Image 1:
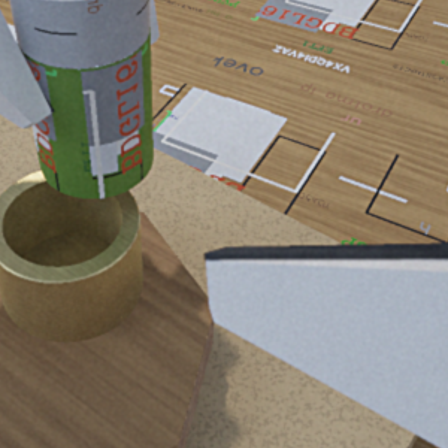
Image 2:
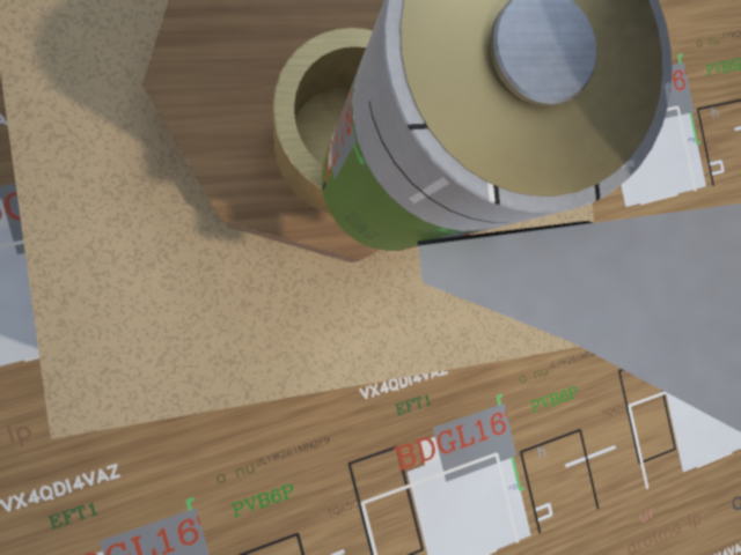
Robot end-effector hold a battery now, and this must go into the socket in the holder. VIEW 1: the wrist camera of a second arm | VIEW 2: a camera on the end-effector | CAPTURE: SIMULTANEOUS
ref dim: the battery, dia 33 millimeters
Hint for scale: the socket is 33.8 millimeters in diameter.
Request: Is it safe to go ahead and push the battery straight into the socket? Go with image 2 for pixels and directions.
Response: Not yet. Shift the battery 5.5 mm left and 18.5 mm up in the image. Then slide it straight in.
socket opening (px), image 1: (62, 219)
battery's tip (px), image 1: (96, 158)
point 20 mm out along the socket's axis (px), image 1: (54, 167)
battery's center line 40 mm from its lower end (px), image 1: (84, 40)
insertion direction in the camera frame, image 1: [0.05, 0.70, 0.71]
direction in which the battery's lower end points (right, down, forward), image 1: [0.05, 0.70, 0.71]
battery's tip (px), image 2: (390, 182)
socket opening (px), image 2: (362, 113)
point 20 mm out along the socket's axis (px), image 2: (380, 78)
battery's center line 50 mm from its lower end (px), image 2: (489, 95)
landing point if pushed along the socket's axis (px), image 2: (383, 188)
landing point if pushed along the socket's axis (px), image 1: (98, 177)
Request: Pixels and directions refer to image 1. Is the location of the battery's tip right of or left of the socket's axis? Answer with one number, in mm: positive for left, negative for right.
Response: -11.9
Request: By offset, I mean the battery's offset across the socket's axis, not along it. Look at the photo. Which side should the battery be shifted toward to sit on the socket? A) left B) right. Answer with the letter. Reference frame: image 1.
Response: A
